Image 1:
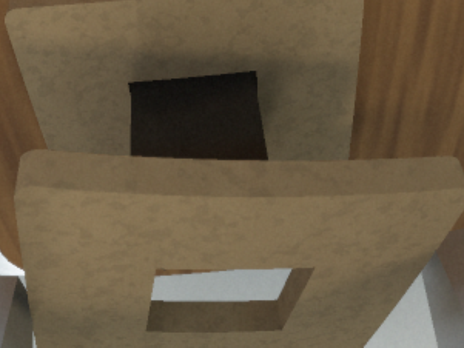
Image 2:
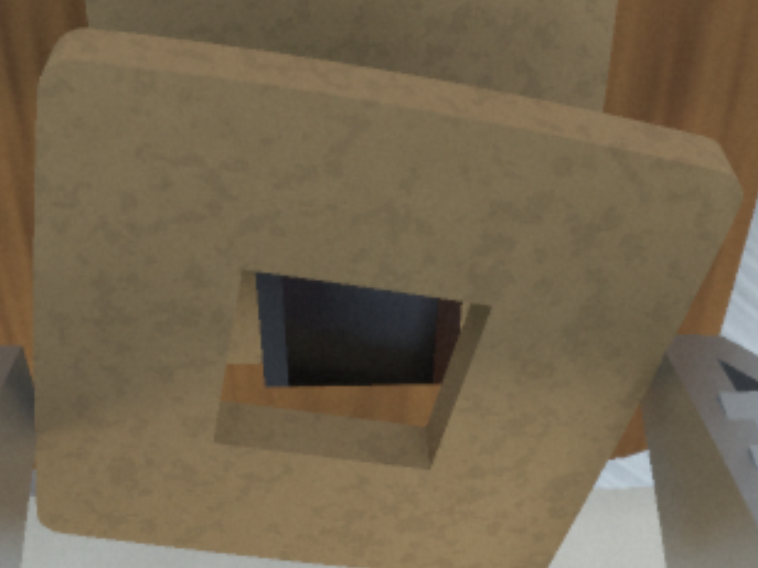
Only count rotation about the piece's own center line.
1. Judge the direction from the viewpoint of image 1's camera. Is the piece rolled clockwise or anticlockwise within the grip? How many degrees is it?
12° clockwise
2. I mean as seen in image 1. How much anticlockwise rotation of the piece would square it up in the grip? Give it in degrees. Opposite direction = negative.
12
